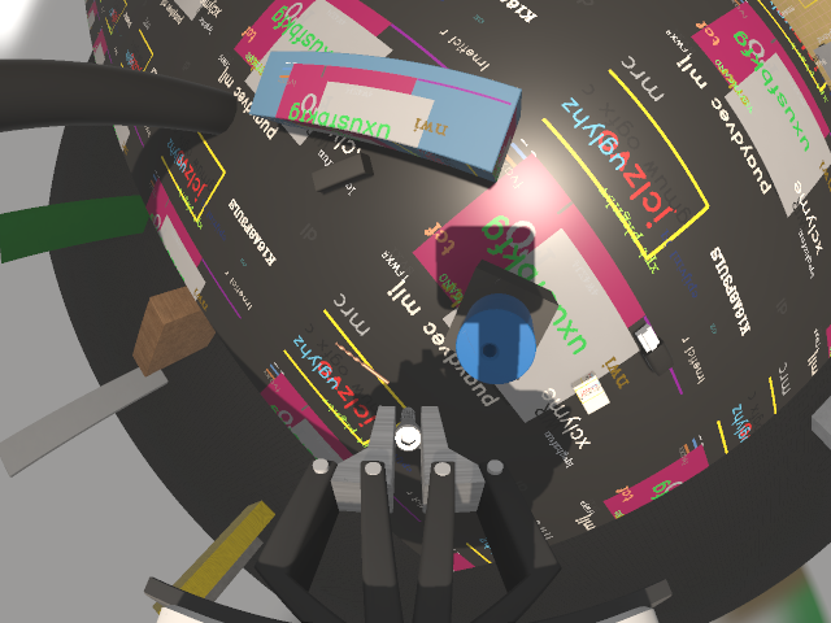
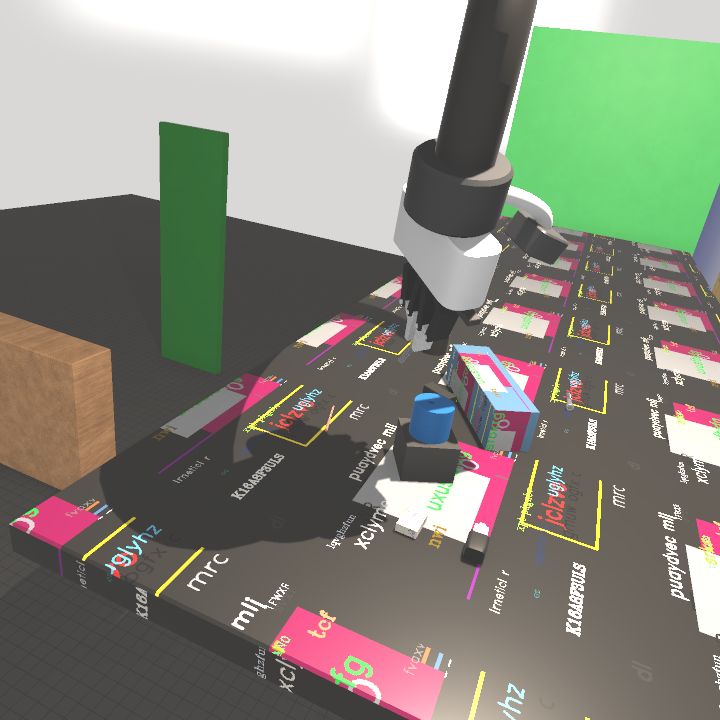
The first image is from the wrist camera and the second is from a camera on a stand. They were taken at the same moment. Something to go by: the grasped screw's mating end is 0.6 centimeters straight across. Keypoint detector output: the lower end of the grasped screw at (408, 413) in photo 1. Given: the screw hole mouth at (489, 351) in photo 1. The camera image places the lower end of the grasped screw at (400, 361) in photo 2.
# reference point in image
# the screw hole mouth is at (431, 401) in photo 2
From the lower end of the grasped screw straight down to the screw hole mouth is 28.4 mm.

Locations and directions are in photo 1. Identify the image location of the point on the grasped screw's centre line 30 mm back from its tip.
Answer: (408, 430)
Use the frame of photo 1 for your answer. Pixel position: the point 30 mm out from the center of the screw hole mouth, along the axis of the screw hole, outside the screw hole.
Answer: (483, 381)
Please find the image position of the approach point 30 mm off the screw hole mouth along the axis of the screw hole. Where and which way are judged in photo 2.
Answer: (437, 372)
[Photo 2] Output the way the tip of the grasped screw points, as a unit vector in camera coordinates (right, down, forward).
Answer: [-0.57, 0.71, 0.42]
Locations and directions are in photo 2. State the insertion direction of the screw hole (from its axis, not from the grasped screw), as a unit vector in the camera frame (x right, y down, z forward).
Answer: [-0.13, 0.90, 0.41]
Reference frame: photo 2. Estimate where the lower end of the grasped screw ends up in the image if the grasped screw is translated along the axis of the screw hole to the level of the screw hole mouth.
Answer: (395, 388)
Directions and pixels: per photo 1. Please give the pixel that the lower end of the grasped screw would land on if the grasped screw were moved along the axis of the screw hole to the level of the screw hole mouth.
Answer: (424, 383)
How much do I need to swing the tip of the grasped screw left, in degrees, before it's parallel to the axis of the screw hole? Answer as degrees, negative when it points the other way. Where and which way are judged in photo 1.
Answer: -9.2
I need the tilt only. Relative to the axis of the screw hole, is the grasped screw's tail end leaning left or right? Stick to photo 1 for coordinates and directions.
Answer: Right
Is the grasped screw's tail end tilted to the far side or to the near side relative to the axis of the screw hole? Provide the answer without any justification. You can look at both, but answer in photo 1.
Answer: Near side
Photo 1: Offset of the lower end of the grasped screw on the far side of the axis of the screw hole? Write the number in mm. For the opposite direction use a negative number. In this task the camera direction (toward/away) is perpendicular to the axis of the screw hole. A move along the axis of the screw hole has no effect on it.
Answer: 30
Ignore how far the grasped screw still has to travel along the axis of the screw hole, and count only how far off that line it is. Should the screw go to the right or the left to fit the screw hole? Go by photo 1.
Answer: It should go to the right.
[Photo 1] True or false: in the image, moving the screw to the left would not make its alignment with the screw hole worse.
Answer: False
